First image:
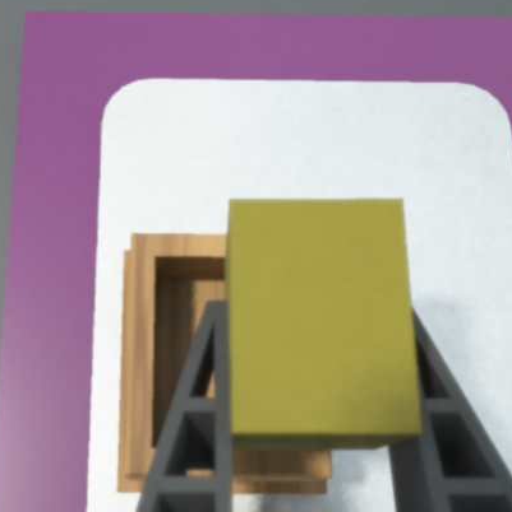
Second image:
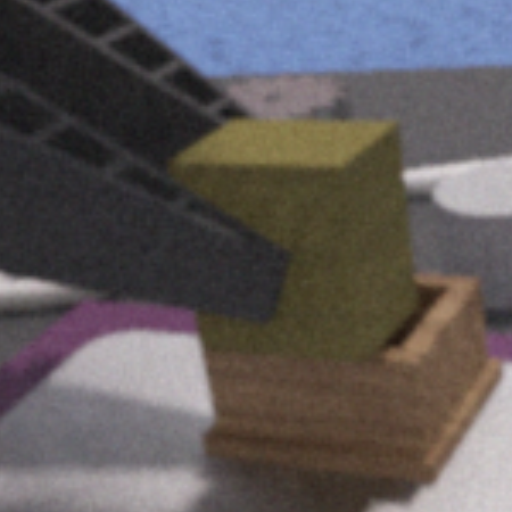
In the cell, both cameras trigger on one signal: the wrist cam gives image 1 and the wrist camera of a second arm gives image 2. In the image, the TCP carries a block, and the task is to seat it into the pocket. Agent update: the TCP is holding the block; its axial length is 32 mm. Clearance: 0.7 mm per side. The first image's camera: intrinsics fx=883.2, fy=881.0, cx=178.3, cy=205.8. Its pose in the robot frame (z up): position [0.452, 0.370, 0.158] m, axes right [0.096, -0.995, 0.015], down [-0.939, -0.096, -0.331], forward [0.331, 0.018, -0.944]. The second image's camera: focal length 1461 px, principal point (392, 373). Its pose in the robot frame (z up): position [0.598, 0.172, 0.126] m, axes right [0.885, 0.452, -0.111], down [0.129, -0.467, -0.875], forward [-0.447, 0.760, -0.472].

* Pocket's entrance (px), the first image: (227, 349)
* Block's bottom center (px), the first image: (296, 353)
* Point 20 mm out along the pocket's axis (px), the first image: (237, 323)
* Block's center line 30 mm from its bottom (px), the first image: (319, 313)
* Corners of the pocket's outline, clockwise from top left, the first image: (154, 255), (297, 257), (305, 449), (151, 448)
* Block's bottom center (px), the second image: (310, 328)
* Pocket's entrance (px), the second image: (343, 309)
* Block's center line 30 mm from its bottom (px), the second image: (286, 152)
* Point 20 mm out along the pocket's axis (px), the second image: (327, 200)
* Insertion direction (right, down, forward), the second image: [0.11, 0.87, 0.47]
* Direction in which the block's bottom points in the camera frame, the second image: [0.10, 0.90, 0.43]
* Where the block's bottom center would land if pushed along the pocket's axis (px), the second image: (312, 338)
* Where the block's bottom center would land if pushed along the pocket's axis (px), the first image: (295, 355)
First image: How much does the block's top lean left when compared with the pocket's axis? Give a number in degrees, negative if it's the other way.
3
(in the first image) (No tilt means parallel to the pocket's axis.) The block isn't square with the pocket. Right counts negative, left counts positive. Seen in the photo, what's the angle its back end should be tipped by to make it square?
-3°
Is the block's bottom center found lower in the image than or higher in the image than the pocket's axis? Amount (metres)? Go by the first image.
Lower, 0.001 m
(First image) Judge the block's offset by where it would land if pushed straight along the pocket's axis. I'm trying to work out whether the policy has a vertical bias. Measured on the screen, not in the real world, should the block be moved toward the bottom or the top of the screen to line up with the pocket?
Top
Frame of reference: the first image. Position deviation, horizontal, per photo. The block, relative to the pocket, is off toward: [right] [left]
Right
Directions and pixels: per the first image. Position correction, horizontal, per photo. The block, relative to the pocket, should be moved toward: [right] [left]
Left
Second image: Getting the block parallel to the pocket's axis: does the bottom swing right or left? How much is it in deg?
Right, 1°
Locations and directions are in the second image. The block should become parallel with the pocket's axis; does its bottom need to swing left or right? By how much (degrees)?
Right, 1°
